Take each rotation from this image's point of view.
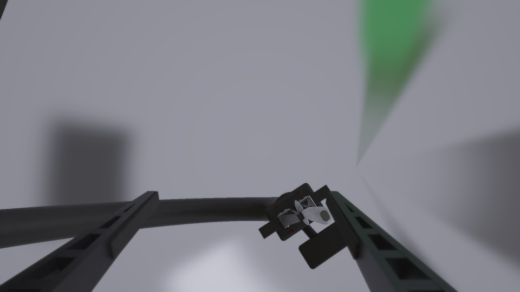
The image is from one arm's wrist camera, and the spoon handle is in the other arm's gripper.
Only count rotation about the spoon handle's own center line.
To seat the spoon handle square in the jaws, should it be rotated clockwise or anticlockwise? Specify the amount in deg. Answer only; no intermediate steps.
Anticlockwise, 6°
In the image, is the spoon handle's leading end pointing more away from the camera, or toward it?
Toward
